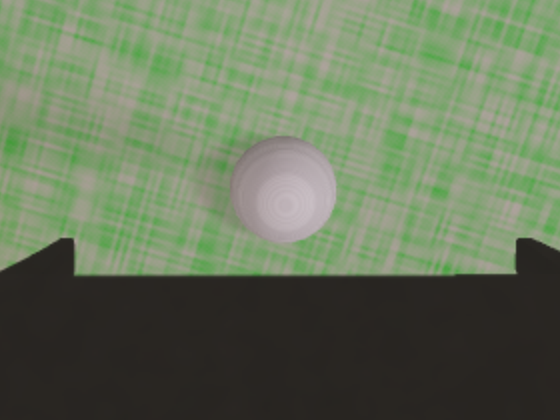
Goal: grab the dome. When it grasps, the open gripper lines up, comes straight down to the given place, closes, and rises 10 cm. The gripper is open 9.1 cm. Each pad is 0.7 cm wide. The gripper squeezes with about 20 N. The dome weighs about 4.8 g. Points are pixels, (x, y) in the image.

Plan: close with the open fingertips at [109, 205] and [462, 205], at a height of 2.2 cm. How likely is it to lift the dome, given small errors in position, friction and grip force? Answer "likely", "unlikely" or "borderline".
unlikely
